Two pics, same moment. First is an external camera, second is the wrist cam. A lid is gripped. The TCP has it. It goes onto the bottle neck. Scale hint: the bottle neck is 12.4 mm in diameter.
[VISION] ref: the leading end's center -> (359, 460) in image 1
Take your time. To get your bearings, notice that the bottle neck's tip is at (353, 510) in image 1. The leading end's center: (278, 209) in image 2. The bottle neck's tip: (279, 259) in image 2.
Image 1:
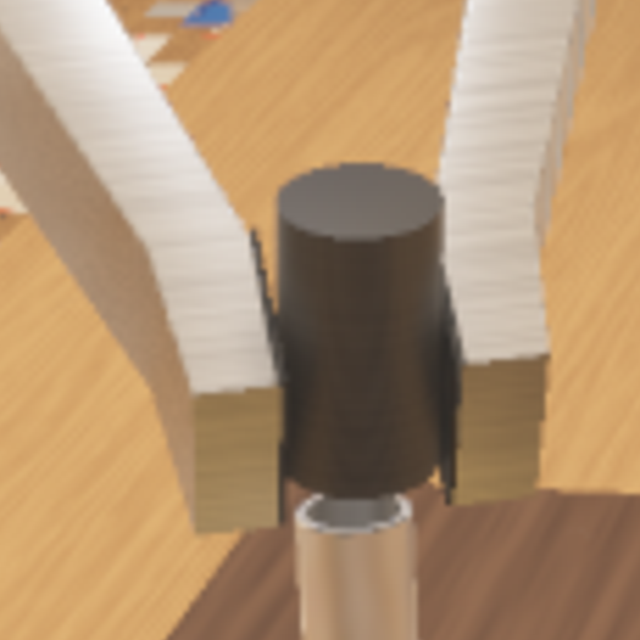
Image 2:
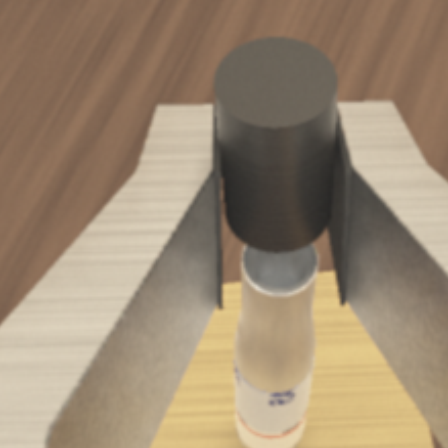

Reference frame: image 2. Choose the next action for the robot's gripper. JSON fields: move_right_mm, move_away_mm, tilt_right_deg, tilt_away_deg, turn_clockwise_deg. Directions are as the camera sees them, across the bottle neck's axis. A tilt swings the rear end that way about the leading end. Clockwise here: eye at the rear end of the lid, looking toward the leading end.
{"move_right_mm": 0.7, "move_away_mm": -5.1, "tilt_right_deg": 2, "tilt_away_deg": -9, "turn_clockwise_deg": 0}
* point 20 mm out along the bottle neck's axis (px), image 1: (343, 327)
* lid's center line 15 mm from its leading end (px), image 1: (359, 330)
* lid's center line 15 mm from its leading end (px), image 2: (276, 148)
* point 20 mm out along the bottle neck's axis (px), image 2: (283, 200)
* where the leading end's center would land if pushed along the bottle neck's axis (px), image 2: (277, 230)
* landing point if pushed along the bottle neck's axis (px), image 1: (363, 527)
